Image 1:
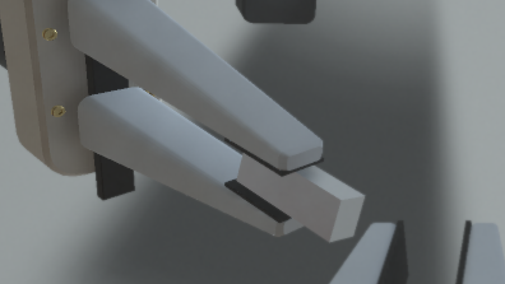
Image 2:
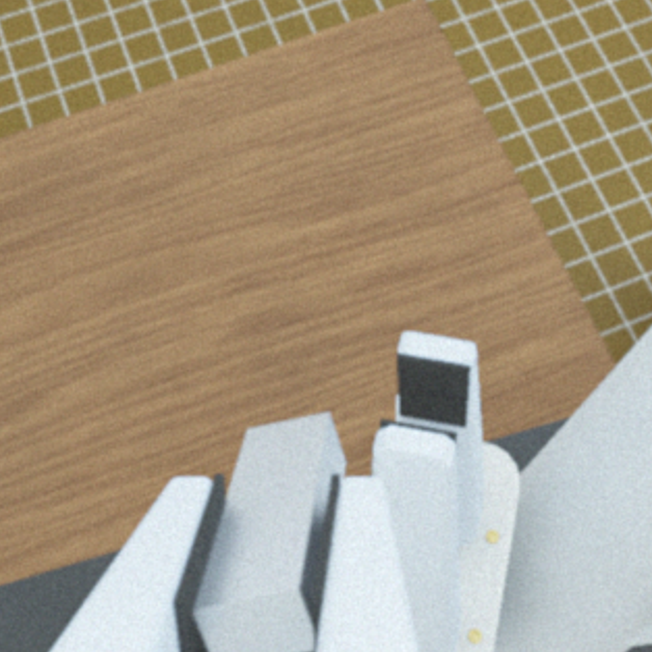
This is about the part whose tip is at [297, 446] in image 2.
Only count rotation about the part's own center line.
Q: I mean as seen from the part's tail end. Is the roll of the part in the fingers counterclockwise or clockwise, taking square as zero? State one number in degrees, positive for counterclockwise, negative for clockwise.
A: 13
